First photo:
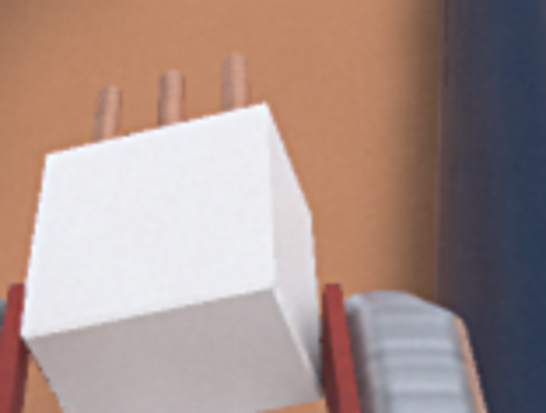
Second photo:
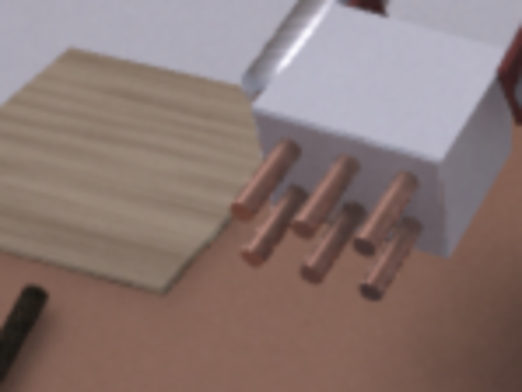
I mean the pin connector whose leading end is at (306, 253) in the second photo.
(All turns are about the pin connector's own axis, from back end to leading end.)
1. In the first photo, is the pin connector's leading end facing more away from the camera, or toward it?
Away
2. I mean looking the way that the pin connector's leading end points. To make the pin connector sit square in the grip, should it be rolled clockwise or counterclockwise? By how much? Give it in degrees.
19° clockwise
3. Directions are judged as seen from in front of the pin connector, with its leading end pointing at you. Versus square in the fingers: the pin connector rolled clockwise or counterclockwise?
Clockwise
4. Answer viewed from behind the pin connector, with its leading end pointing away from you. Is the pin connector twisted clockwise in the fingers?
No
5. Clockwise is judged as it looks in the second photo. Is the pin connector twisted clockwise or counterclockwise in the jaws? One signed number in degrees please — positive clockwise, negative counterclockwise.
+19
